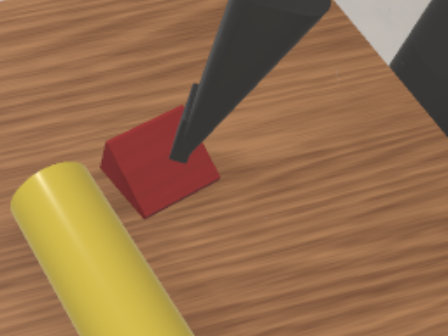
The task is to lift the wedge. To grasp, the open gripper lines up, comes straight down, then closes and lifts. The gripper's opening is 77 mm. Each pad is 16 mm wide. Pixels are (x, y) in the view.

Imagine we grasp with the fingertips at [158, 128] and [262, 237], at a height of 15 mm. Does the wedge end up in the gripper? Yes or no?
No
